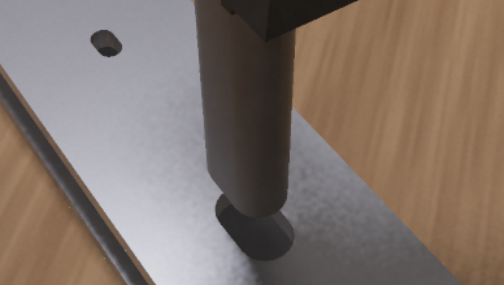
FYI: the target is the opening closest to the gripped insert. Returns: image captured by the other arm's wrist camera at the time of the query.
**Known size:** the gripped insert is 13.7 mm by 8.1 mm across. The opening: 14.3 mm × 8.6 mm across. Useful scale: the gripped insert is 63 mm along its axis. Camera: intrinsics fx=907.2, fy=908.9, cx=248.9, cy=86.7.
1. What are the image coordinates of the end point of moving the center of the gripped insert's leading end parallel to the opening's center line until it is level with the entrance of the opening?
(248, 222)
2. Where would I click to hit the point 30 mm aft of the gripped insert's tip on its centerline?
(244, 40)
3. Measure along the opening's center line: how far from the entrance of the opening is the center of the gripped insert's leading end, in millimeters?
10.4 mm
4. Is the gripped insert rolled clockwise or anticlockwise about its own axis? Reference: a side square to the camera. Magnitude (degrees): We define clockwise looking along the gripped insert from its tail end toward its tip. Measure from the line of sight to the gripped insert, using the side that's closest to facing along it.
Anticlockwise, 34.1 degrees
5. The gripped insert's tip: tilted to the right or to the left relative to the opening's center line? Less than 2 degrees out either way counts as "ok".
ok
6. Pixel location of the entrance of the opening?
(254, 222)
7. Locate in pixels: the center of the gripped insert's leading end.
(246, 182)
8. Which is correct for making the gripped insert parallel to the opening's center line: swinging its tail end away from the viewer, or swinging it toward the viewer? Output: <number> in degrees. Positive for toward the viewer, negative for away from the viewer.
-2.1
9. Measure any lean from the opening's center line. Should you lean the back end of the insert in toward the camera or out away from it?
away
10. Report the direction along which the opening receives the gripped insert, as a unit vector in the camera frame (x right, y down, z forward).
[0.02, 0.65, 0.76]
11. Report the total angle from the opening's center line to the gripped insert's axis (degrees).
2.2 degrees
